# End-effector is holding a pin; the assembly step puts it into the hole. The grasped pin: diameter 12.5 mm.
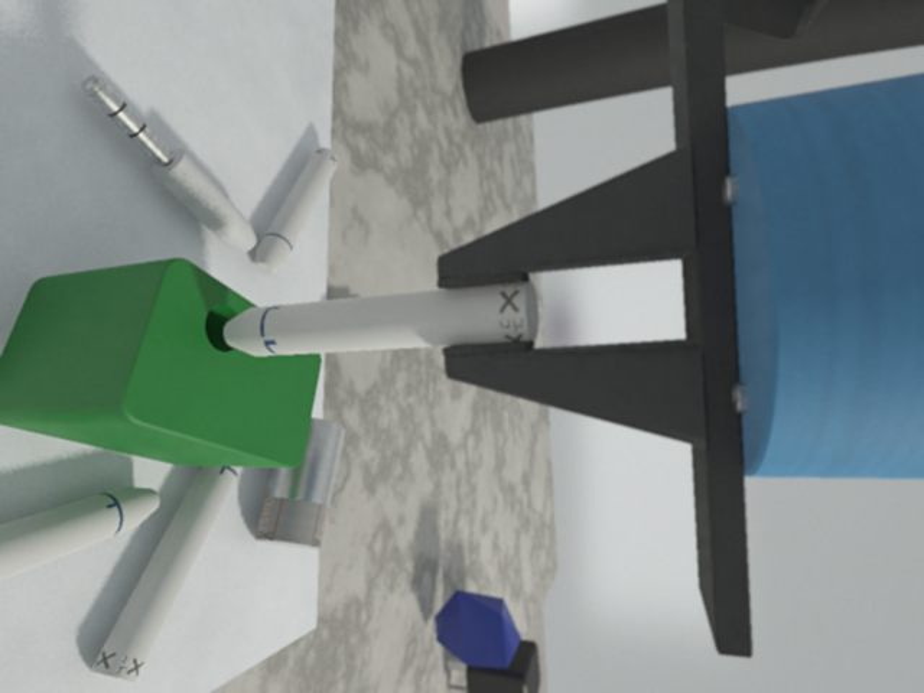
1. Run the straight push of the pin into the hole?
No. Shift the pin 2 mm up in the image and 2 mm away from the camera. Then push it straight in.

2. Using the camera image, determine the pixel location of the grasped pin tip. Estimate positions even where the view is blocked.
(234, 333)

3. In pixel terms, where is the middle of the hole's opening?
(224, 328)

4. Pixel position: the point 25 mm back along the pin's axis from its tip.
(314, 327)

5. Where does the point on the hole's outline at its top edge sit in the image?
(221, 304)

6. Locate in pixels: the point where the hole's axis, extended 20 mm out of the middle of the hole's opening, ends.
(286, 323)

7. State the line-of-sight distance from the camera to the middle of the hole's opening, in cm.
15.5 cm

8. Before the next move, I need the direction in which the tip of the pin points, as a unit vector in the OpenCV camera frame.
[-0.94, 0.05, 0.35]

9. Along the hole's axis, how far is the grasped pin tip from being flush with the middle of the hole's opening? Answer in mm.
5 mm

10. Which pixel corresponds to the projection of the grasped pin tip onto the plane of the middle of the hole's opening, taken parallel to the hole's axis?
(219, 334)
